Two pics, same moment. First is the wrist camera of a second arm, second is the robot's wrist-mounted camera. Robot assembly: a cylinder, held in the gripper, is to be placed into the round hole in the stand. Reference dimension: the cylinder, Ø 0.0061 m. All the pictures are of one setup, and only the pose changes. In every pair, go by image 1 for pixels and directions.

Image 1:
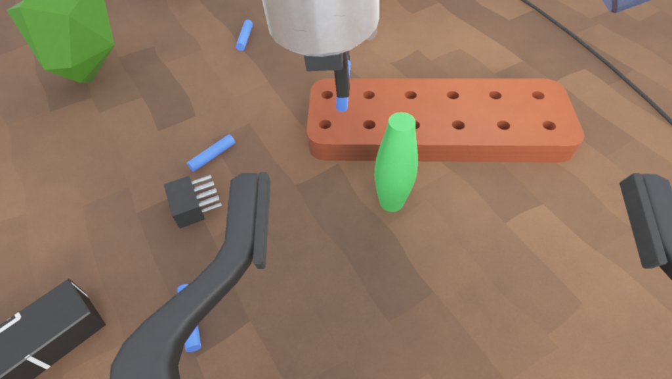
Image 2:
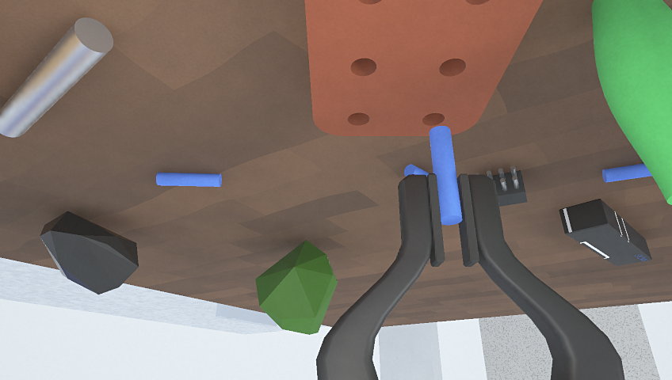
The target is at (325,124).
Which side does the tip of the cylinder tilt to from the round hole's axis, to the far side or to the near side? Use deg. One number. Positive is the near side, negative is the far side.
1

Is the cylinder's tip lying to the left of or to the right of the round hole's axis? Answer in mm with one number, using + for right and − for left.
9.3

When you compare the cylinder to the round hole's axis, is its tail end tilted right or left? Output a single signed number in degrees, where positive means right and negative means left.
3

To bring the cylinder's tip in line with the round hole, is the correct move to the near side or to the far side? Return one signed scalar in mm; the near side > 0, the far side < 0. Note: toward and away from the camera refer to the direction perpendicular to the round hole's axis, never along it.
0.6

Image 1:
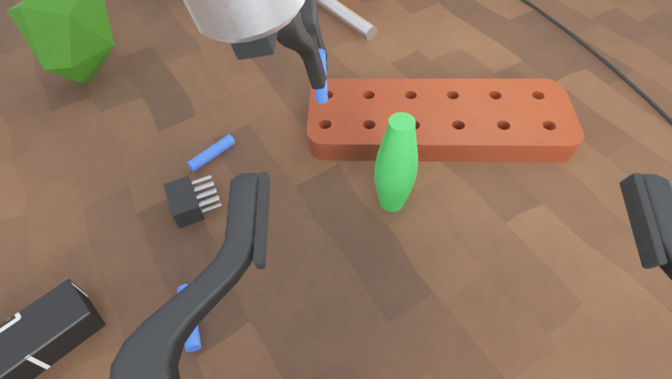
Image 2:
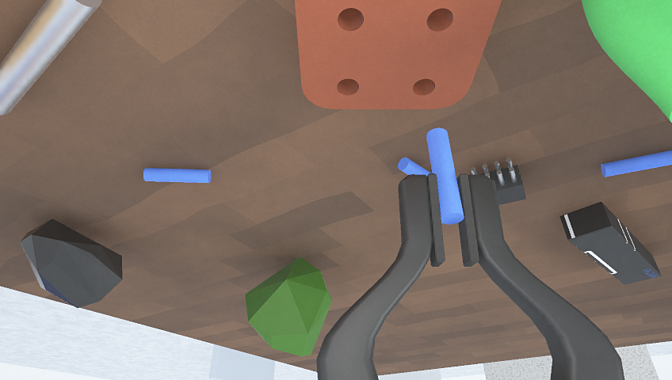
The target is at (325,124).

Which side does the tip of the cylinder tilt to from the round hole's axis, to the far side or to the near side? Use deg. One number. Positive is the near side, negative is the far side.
0

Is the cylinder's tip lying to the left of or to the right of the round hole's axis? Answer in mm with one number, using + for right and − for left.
-0.9

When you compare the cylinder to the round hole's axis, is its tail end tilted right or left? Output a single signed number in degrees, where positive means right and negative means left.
0

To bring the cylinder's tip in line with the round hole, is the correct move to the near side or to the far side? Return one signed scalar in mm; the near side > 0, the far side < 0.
-1.6

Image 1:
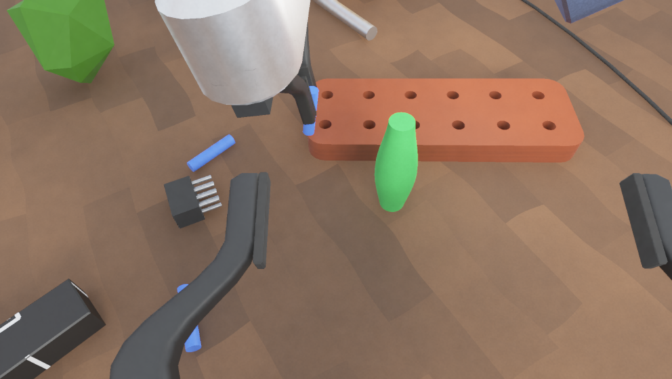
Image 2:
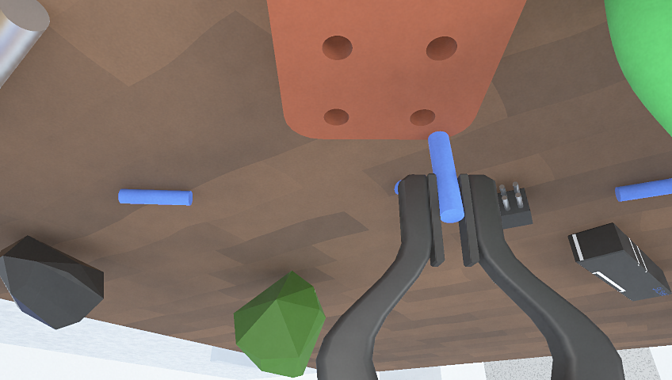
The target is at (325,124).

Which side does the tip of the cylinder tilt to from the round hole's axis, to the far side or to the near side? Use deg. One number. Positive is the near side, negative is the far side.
1

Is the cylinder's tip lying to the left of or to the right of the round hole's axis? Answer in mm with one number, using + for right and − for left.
-9.3

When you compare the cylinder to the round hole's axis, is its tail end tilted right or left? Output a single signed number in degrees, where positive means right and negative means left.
8

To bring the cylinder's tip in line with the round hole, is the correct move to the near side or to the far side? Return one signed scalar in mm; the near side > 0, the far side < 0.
-5.1
